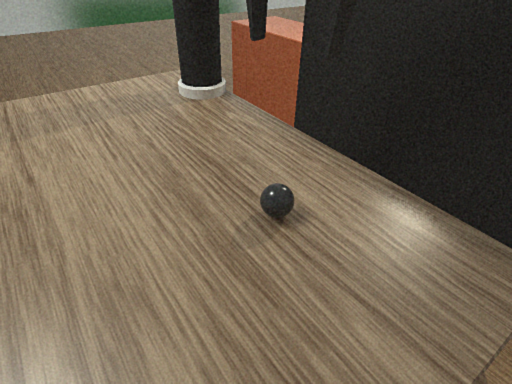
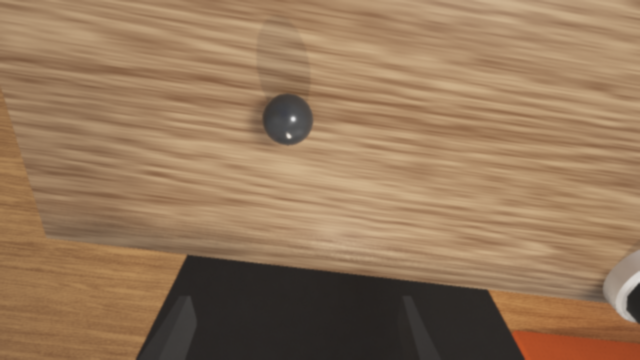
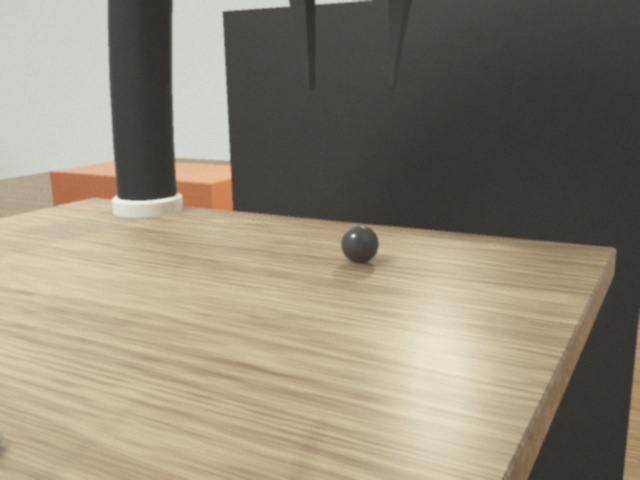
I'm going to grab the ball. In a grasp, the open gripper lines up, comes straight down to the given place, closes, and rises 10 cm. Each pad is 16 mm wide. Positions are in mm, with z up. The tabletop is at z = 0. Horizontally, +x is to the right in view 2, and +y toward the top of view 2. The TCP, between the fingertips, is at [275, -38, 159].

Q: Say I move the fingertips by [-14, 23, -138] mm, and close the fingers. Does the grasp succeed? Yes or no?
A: Yes
